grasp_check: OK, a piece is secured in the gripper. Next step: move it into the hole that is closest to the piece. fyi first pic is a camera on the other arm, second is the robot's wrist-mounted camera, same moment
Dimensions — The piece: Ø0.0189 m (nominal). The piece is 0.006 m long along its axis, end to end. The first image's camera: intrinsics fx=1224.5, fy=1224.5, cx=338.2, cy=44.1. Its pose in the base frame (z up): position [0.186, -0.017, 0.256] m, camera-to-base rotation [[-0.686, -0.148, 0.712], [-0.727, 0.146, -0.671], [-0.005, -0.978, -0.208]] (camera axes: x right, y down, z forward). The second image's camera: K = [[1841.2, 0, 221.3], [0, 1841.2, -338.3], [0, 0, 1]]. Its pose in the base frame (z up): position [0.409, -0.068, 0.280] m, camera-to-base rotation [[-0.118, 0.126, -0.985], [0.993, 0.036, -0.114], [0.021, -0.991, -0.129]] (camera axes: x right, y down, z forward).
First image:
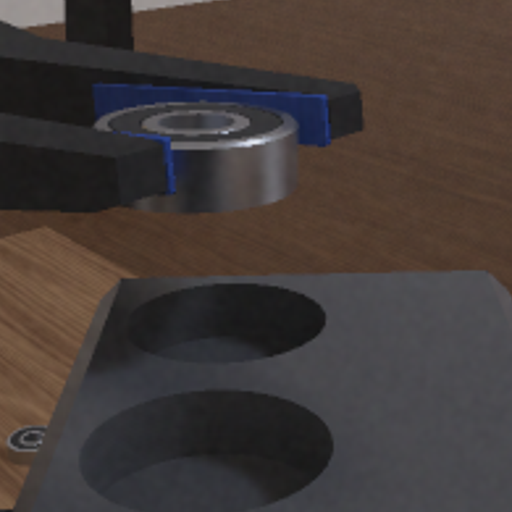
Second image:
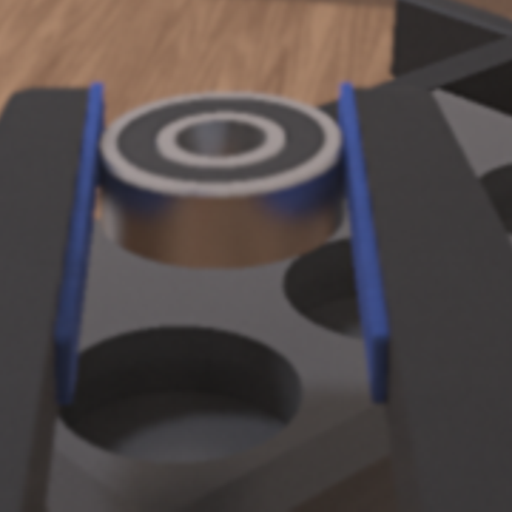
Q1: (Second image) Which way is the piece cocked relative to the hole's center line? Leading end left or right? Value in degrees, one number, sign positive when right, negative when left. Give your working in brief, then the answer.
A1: Leading end at (222, 210)
10 mm back along its center line: (219, 86)
If it were straight, that would be at (223, 86)
The difference has a component of 3.6 px left
At about 13.15 px/mm, that's 3.6 / 13.15 = 0.3 mm
Its tail end leans asin(0.3 / 10) = 2° that way, so its leading end points right
Answer: 2

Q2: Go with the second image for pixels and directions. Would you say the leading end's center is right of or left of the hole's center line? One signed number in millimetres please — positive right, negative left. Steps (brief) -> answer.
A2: Leading end at (222, 210), hole at (177, 389)
Gap along the axis ≈ 14.6 mm
Pushed straight in, it lands at (222, 387)
Its miss has a component of 45.5 px right
Scale that way ≈ 12.82 px/mm
Offset = 45.5 / 12.82 = 3.5 mm
Answer: 3.5

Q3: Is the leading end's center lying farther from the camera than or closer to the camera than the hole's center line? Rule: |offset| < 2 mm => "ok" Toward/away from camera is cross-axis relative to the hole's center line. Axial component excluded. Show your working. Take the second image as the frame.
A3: The second image: leading end at (222, 210), hole at (177, 389)
The first image: leading end at (196, 183), hole at (225, 320)
Let g be the gap along the axis, d the offset away from the second image's camera, and s the offset to the right in the second image
s ≈ 3.5 mm
In the second image it looks 12.7 mm out along the axis: 0.86 g + 0.51 d - 0.01 s = 12.7
In the first image it looks 12.5 mm out along the axis: 0.92 g - 0.27 d - 0.27 s = 12.5
Solving: g = 14.7 mm, d = 0.2 mm
Answer: ok
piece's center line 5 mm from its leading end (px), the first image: (196, 131)
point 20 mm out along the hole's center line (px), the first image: (220, 120)
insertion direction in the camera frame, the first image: [0.01, 0.98, 0.18]
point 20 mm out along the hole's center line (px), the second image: (176, 146)
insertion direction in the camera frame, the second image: [0.00, 0.99, 0.15]
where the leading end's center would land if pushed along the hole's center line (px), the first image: (201, 332)

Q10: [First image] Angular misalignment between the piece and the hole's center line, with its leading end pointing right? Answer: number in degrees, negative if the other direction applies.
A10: -1

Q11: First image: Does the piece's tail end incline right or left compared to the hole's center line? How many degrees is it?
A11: right, 1 degree
